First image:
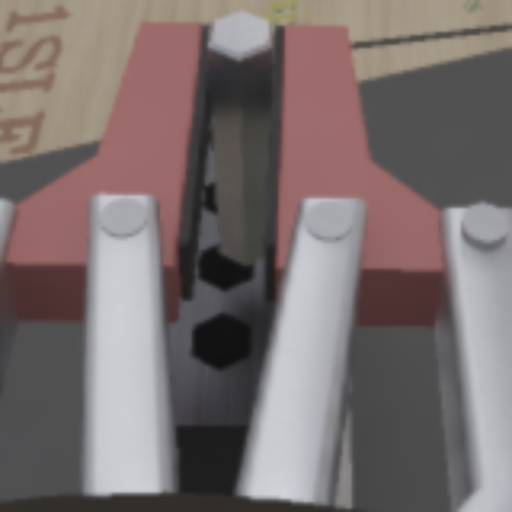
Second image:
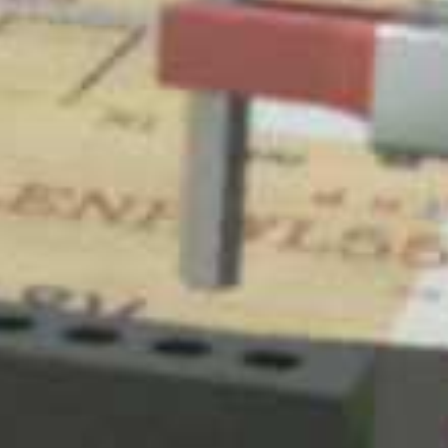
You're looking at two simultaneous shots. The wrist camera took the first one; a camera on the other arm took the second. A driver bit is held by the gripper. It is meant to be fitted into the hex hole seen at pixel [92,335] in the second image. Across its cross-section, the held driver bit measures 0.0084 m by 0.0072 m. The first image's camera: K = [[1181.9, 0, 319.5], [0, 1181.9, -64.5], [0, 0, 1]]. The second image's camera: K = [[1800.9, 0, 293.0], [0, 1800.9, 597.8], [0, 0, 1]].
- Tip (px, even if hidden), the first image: (247, 242)
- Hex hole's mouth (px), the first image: (230, 197)
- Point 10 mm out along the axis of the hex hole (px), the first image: (229, 151)
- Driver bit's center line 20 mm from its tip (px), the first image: (244, 139)
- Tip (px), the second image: (208, 284)
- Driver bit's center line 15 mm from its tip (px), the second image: (214, 167)
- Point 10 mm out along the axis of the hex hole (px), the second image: (94, 260)
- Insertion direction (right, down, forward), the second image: [-0.08, 0.91, 0.41]
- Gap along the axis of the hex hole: 8 mm
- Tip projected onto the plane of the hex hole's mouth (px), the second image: (205, 344)
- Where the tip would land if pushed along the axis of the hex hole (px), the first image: (248, 279)

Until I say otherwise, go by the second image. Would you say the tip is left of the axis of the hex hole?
No

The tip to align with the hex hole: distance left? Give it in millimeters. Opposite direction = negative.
15

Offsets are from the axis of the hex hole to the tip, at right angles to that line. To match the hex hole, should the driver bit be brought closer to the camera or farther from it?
Farther

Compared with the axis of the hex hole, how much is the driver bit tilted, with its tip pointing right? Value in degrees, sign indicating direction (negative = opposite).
0

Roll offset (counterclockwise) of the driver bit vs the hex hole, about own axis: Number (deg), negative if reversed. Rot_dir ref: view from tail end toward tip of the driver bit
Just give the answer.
-1

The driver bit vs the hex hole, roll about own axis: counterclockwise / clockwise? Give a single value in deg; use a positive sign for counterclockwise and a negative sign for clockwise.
-1
